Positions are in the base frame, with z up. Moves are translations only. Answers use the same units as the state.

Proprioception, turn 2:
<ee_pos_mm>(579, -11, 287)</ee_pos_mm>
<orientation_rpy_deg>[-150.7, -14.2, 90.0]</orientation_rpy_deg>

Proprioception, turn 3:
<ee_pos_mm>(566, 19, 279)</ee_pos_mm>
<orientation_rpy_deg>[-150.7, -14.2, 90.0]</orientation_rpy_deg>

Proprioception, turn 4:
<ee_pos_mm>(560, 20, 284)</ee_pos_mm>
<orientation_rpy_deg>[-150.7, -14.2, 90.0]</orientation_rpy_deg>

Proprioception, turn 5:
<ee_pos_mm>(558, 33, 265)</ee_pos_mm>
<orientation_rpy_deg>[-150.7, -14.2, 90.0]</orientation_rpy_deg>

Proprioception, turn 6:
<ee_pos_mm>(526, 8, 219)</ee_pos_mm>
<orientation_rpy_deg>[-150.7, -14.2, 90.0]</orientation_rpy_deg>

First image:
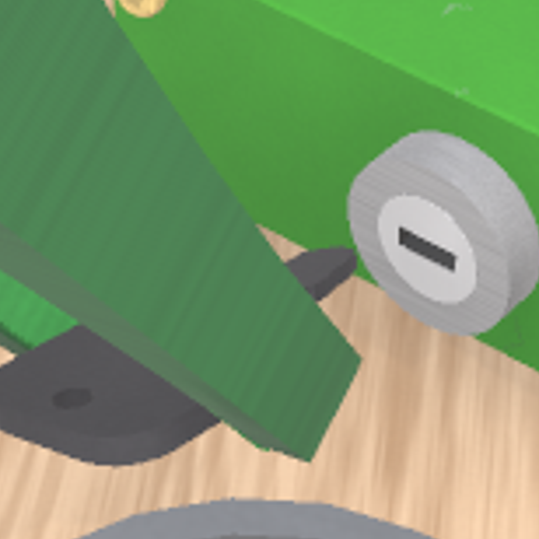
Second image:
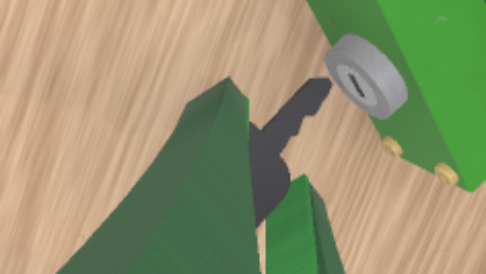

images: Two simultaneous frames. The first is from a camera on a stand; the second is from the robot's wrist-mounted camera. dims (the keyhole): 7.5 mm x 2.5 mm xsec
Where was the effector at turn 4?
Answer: (560, 20, 284)
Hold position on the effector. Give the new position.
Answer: (526, 8, 219)
